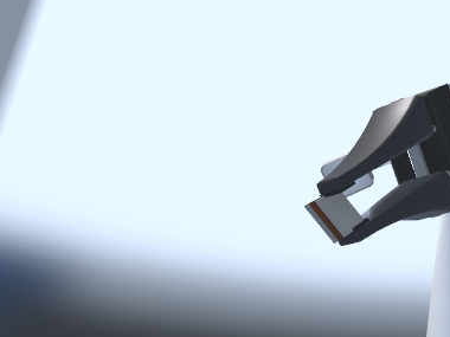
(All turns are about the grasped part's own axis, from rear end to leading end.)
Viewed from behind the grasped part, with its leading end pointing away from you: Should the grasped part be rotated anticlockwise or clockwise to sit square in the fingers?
anticlockwise
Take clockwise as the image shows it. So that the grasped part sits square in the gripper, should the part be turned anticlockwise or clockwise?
clockwise
